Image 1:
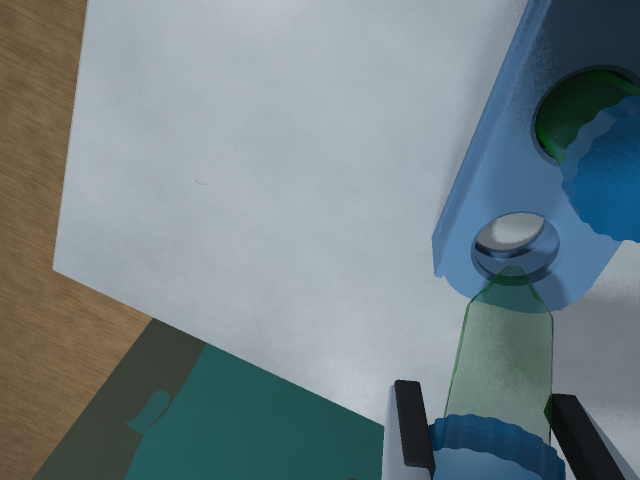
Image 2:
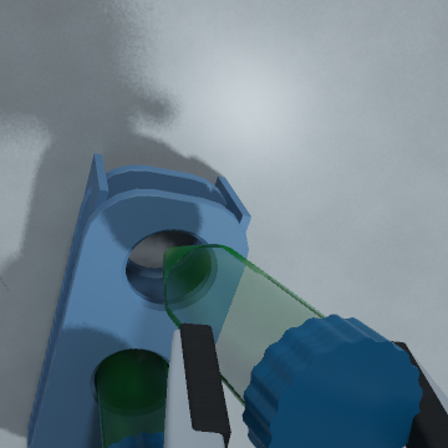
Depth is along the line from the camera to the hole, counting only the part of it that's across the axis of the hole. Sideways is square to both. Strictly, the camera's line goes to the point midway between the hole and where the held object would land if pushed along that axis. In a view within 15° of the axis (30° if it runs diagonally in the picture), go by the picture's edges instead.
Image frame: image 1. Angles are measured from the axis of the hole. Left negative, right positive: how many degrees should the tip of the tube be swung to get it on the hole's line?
-16°

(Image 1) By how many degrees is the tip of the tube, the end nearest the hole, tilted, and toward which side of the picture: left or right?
16° to the right

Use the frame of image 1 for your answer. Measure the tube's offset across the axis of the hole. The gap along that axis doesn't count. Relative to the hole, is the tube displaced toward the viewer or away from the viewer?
Away from the viewer

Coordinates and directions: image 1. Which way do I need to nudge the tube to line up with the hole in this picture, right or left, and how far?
Right, 3 mm

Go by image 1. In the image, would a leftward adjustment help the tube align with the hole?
No

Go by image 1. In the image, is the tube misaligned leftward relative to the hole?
Yes

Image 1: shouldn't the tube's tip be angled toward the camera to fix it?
no

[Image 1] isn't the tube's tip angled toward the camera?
yes
